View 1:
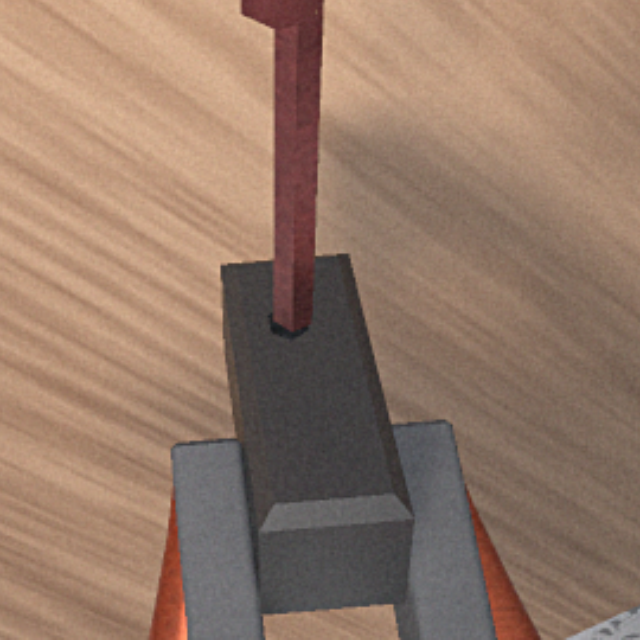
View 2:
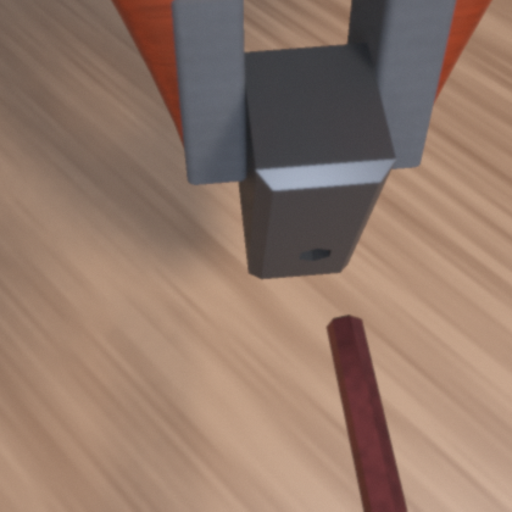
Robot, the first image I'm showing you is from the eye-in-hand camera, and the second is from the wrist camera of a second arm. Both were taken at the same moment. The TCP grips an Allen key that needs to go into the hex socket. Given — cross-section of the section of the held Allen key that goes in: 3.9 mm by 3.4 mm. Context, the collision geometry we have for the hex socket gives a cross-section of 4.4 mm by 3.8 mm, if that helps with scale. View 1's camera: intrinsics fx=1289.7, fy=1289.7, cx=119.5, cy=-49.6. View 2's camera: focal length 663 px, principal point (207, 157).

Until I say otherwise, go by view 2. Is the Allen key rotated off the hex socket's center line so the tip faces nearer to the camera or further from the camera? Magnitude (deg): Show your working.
Tip at (343, 320)
10 mm back along its center line: (364, 417)
If it were straight, that would be at (361, 420)
The difference has a component of 1.5 px nearer to the camera
At about 1.25 px/mm, that's 1.5 / 1.25 = 1.2 mm
Its rear end leans asin(1.2 / 10) = 7° that way, so its tip points further from the camera
Final answer: 7 degrees further

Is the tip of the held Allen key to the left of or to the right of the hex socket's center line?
right

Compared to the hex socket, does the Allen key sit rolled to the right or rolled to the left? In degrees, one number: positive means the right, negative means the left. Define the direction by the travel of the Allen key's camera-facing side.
12

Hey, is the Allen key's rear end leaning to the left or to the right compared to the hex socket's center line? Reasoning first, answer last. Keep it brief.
Tip at (343, 320)
10 mm back along its center line: (364, 417)
If it were straight, that would be at (361, 420)
The difference has a component of 3.9 px to the right
At about 10.31 px/mm, that's 3.9 / 10.31 = 0.4 mm
Its rear end leans asin(0.4 / 10) = 2° that way, so its tip points to the left
Final answer: right

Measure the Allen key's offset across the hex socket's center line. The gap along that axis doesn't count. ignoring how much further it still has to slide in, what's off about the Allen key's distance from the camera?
it's too close

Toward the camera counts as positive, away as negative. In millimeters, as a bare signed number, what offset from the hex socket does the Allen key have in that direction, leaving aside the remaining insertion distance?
6.7
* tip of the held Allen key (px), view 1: (293, 313)
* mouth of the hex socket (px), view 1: (288, 322)
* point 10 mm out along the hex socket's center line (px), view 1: (289, 255)
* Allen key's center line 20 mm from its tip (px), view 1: (295, 180)
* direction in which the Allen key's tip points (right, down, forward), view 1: [0.08, 0.73, 0.68]
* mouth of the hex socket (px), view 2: (315, 254)
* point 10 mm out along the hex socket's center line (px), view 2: (328, 336)
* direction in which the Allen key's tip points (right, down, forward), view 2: [-0.09, -0.80, 0.59]
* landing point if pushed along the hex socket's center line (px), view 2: (327, 232)
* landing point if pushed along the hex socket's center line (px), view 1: (292, 382)
